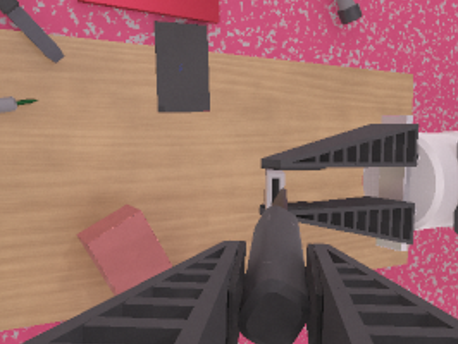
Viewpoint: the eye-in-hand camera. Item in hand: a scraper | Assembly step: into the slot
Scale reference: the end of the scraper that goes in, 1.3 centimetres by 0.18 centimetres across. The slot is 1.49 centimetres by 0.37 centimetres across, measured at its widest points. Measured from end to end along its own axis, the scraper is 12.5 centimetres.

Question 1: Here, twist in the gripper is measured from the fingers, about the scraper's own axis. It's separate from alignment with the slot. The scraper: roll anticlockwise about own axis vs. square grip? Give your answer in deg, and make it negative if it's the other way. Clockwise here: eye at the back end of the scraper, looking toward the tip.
-28
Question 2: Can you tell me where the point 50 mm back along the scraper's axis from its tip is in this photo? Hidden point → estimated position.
[276, 226]
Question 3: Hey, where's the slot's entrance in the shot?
[275, 193]
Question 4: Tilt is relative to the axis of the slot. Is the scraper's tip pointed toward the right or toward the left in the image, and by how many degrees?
Toward the right, 3°
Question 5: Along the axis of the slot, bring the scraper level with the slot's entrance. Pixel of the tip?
[275, 193]
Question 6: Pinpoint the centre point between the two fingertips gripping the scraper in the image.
[275, 274]
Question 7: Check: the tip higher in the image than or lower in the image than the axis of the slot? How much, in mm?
0 mm
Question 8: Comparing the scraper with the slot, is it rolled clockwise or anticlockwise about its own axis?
clockwise
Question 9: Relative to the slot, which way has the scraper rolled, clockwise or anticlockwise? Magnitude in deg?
clockwise, 28°
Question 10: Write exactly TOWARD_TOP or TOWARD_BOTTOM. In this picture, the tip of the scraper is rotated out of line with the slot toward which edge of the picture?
TOWARD_TOP
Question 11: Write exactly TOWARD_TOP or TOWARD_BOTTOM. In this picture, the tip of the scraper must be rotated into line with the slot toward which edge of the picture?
TOWARD_BOTTOM
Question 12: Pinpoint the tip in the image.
[276, 197]
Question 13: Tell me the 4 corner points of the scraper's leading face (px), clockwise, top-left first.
[281, 188], [283, 189], [272, 207], [270, 206]
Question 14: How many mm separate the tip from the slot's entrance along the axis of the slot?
Unclear from nearly end-on: about 5 to 30 mm. A side view would help.
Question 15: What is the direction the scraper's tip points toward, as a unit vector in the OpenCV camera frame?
[-0.01, -0.13, 0.99]
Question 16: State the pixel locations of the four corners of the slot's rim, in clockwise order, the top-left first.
[272, 177], [280, 178], [279, 209], [271, 209]
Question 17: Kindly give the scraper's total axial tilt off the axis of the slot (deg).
6°
